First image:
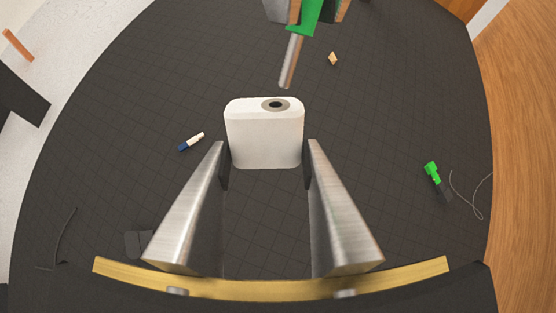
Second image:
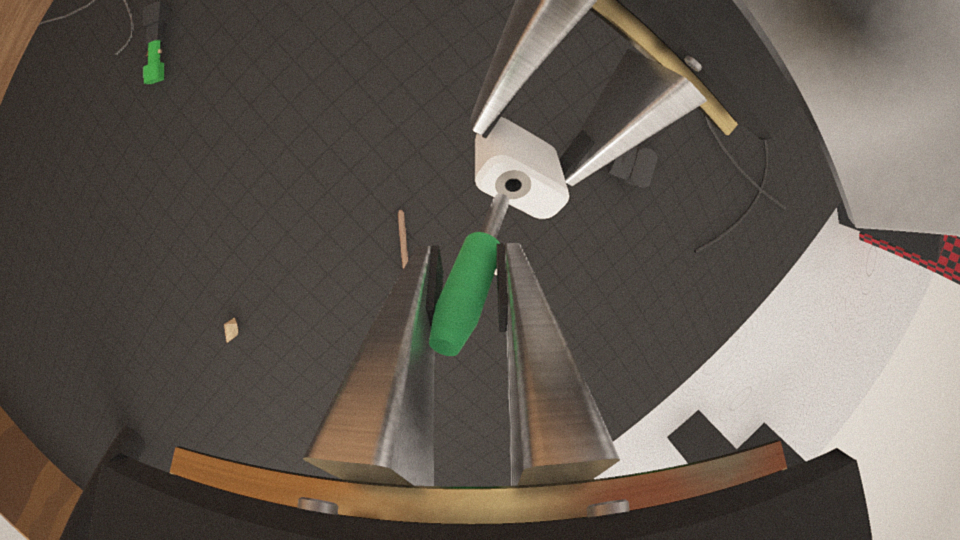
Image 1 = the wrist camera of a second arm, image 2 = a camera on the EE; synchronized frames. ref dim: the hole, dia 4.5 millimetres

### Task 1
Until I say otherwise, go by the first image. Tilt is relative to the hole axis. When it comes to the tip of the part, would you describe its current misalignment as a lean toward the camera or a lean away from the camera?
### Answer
Toward

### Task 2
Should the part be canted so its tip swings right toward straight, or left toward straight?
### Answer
Right

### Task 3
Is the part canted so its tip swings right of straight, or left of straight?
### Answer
Left

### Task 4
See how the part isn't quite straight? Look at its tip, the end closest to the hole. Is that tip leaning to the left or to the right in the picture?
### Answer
Left

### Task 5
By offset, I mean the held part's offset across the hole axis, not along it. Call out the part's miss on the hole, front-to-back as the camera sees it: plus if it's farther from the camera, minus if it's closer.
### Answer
+2 mm

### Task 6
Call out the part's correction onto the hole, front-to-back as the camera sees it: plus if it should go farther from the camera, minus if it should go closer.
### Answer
-2 mm

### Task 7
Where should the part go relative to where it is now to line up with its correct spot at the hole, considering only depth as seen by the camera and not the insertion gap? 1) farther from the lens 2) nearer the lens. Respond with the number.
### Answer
2

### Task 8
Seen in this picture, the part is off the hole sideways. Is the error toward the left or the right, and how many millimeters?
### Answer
Toward the right, 2 mm

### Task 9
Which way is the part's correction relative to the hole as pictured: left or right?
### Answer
Left

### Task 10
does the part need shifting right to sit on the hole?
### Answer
no
